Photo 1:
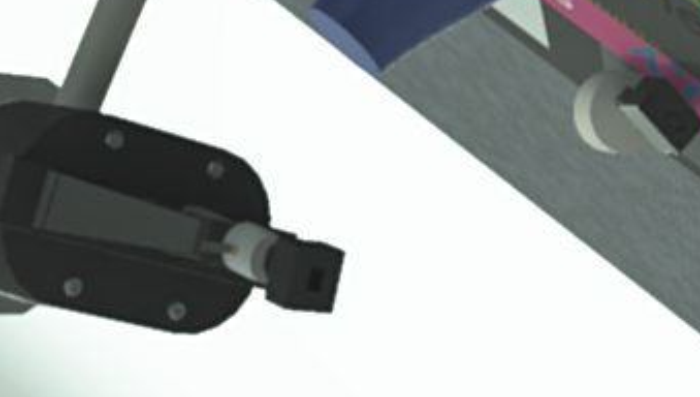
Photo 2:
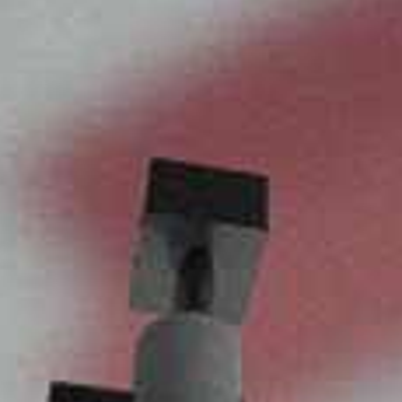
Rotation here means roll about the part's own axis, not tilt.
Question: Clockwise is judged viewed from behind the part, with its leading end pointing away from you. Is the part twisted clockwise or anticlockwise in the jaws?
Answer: clockwise

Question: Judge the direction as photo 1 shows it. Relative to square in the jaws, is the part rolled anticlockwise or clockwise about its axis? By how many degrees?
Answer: anticlockwise, 8°

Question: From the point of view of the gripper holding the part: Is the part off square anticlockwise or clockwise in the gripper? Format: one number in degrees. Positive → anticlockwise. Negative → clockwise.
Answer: -8

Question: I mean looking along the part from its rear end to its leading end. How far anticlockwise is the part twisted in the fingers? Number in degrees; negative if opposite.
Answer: -8
